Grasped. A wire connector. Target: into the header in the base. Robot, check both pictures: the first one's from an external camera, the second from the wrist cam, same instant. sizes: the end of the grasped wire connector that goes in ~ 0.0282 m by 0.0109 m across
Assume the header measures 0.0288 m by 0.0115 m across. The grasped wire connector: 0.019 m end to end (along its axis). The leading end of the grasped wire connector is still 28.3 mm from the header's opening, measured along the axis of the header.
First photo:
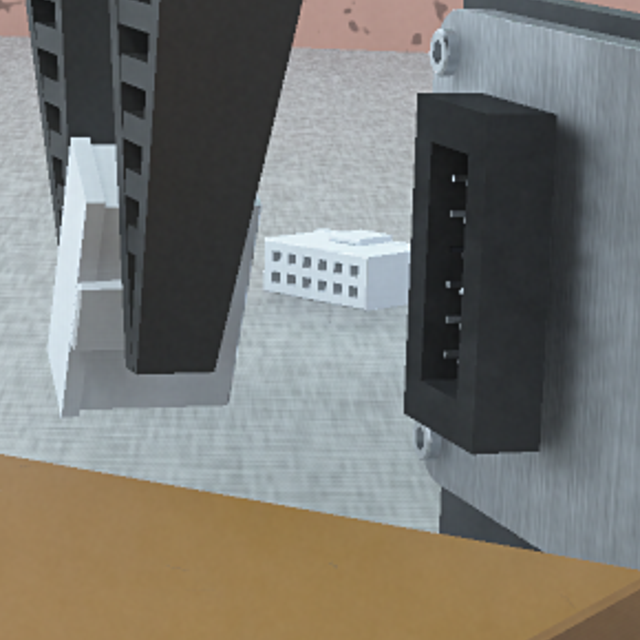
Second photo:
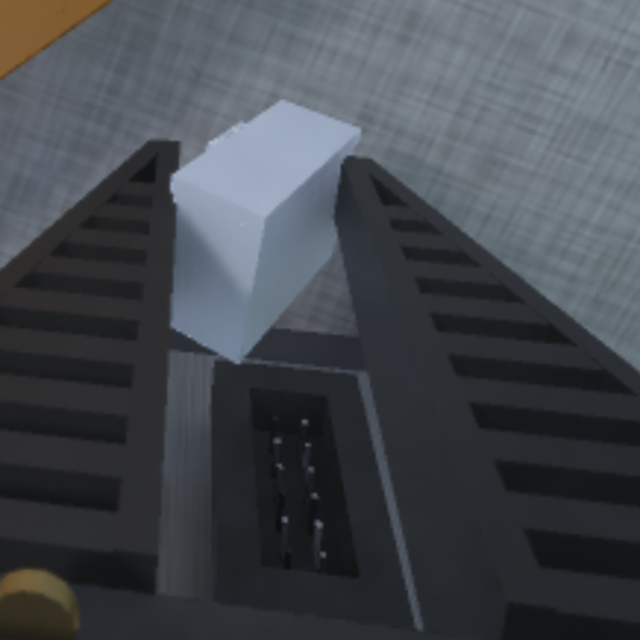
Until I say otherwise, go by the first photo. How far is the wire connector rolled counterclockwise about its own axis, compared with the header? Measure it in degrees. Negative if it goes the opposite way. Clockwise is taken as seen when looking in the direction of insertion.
-29
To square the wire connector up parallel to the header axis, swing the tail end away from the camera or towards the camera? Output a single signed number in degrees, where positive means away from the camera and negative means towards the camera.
-5
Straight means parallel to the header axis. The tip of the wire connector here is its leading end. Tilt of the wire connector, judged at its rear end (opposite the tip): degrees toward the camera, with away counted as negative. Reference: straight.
-5°
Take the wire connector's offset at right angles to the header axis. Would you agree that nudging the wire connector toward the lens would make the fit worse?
Yes
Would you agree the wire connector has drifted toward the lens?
Yes
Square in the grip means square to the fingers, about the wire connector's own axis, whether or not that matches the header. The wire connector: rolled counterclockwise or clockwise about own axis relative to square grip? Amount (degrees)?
clockwise, 29°
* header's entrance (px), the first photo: (444, 270)
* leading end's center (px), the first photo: (236, 277)
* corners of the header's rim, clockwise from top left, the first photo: (431, 141), (468, 154), (456, 400), (420, 380)
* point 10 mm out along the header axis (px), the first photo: (364, 271)
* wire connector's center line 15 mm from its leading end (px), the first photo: (101, 279)
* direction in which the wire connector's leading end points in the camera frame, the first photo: [0.95, -0.02, 0.30]
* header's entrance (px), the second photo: (298, 471)
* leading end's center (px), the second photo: (249, 285)
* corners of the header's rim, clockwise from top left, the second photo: (249, 387), (327, 395), (360, 579), (261, 565)
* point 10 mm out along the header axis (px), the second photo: (304, 408)
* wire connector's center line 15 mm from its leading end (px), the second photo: (269, 179)
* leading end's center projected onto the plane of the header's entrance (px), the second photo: (233, 471)
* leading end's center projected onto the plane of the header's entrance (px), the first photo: (472, 272)
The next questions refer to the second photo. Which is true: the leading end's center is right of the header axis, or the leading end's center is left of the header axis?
left
